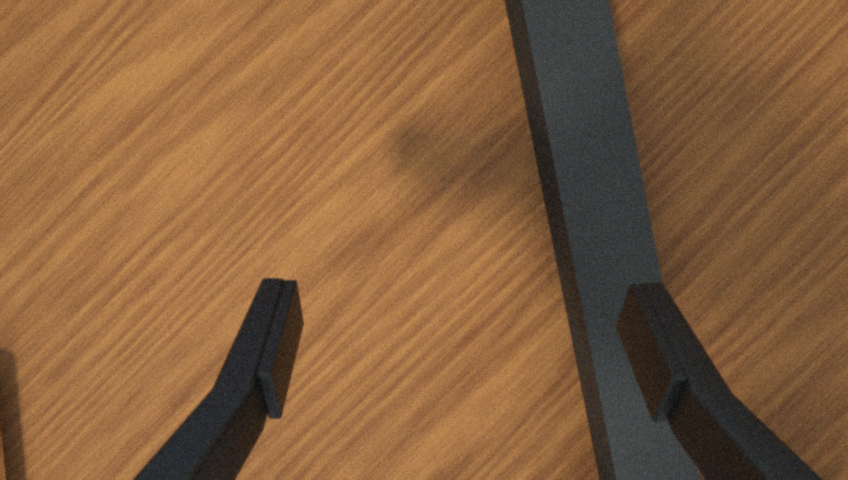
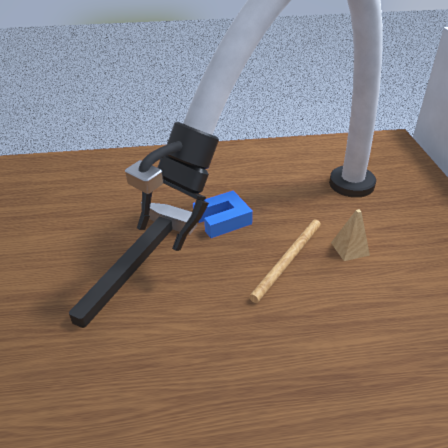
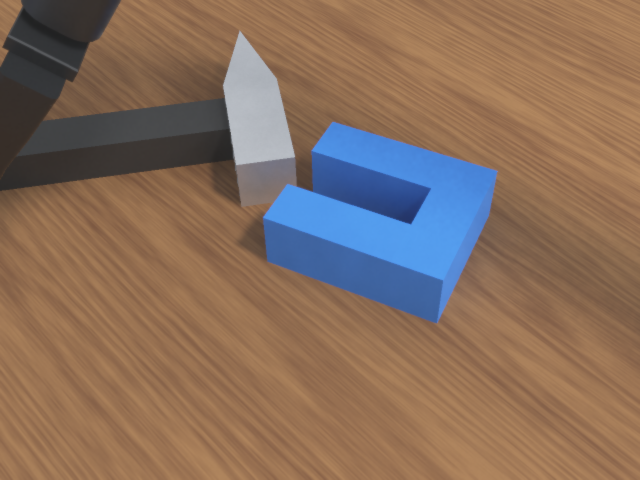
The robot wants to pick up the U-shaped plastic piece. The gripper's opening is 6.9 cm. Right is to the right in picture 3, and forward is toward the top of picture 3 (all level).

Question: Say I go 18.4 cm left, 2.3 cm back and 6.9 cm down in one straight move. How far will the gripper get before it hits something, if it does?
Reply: About 12.3 cm
